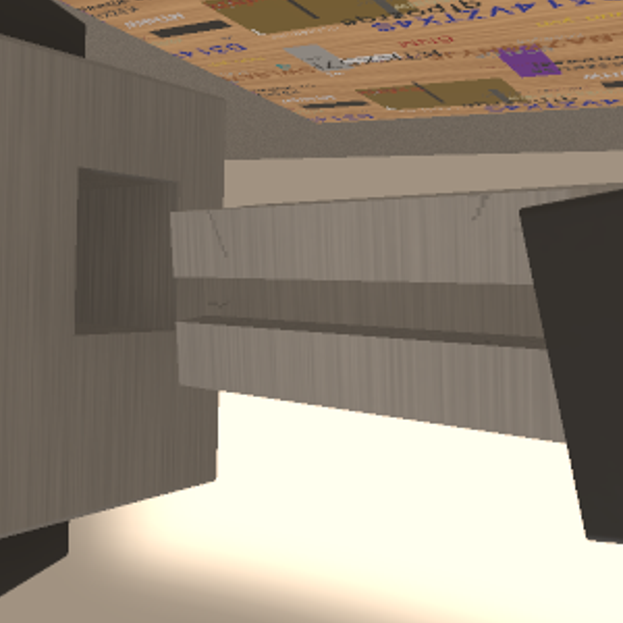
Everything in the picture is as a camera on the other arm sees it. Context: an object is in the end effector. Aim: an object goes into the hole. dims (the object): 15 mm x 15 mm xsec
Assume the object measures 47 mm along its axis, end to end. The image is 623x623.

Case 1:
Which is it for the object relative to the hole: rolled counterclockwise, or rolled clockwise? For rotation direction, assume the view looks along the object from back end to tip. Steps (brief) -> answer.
Across its tip, its midline runs from (223, 207) to (231, 369)
Matched to the hole, that would run from (229, 207) to (225, 370)
So it's rolled about 7° counterclockwise
=> Counterclockwise

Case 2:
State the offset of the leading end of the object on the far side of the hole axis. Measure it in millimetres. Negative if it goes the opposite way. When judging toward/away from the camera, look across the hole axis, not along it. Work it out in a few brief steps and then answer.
Tip at (227, 289), hole at (130, 254)
Gap along the axis ≈ 10.2 mm
Pushed straight in, it lands at (139, 286)
Its miss has a component of 9.7 px to the far side
Scale that way ≈ 6.32 px/mm
Offset = 9.7 / 6.32 = 1.5 mm
=> +1.5

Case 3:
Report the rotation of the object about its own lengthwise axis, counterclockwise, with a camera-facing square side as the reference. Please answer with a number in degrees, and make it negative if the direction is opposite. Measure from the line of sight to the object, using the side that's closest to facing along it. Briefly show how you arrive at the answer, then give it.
Across its tip, its midline runs from (223, 207) to (231, 369)
Square to the camera, that would run from (230, 207) to (224, 370)
So it's rolled about 8° counterclockwise
=> +8

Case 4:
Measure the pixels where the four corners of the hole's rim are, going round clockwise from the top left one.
(78, 166), (179, 182), (175, 330), (74, 335)

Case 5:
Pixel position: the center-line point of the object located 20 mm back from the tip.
(458, 297)

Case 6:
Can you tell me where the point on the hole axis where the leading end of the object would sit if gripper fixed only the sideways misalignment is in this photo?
(218, 253)

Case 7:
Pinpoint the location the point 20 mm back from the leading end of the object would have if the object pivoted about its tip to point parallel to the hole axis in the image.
(465, 297)
